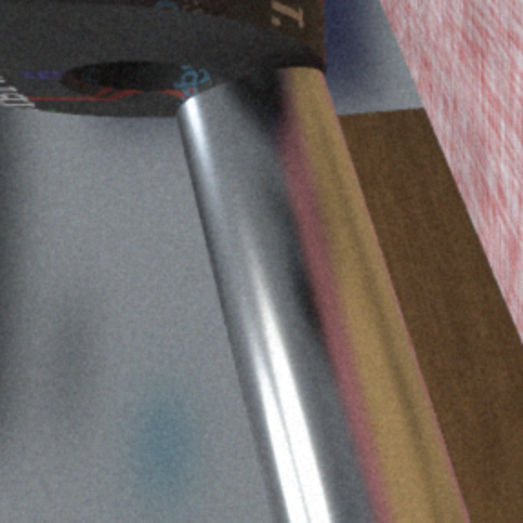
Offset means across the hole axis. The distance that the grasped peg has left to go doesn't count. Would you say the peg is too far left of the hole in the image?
No
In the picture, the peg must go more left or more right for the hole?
More left
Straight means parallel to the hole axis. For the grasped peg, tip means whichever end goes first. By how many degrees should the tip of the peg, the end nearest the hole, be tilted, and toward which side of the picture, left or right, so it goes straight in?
15° to the right
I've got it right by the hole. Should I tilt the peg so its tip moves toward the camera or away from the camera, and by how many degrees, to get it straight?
Tip toward the camera, 3°
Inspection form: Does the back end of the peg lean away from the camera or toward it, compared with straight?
The back end leans 3° toward the camera.
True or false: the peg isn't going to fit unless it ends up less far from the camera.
False
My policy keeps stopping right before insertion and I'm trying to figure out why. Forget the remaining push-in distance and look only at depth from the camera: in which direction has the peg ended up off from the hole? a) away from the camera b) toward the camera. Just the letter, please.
b
